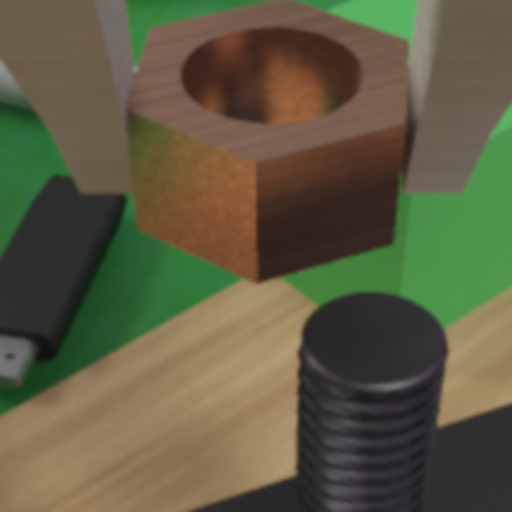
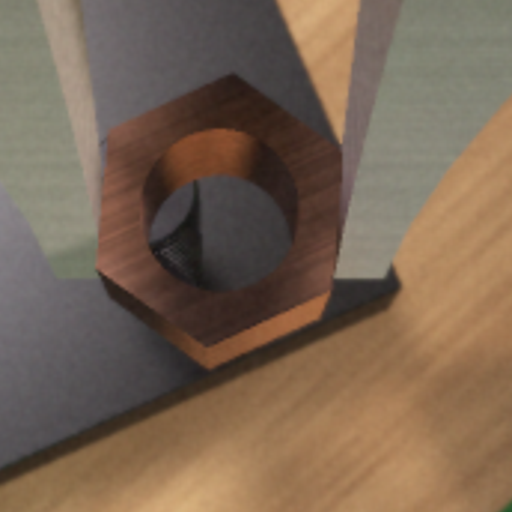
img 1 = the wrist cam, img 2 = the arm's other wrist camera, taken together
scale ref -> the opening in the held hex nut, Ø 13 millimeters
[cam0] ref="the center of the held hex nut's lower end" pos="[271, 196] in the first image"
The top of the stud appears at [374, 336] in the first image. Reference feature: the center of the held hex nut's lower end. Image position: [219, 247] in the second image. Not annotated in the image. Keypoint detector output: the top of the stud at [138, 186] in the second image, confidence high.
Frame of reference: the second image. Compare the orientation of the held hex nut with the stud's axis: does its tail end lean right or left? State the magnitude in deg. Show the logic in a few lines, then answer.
Lower end at [219, 247]
10 mm back along its center line: [219, 211]
If it were straight, that would be at [219, 211]
The difference has a component of 0.0 px right
At about 12.29 px/mm, that's 0.0 / 12.29 = 0.0 mm
Its tail end leans asin(0.0 / 10) = 0° that way
So: 0°
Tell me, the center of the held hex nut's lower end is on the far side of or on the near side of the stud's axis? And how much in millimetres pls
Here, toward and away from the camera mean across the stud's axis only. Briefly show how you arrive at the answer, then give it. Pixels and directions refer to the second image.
The second image: lower end at [219, 247], stud at [138, 186]
The first image: lower end at [271, 196], stud at [374, 336]
Let g be the gap along the axis, d the offset away from the second image's camera, and s the offset to the right in the second image
s ≈ 6.9 mm
In the second image it looks -6.5 mm out along the axis: 0.34 g + 0.94 d - 0.09 s = -6.5
In the first image it looks 10.1 mm out along the axis: 0.75 g - 0.64 d - 0.16 s = 10.1
Solving: g = 7.3 mm, d = -8.9 mm
So: near side, 8.9 mm
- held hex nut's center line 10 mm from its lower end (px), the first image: [271, 75]
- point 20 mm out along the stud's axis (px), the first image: [394, 101]
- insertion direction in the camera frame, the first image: [0.00, 0.63, 0.77]
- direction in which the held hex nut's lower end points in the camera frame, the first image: [0.00, 0.63, 0.77]
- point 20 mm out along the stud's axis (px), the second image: [118, 96]
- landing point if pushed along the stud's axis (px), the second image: [220, 269]
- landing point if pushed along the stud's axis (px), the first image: [271, 271]
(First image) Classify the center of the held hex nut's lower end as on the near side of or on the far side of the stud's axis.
far side
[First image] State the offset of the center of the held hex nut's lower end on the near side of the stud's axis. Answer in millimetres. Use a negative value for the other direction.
-7.5
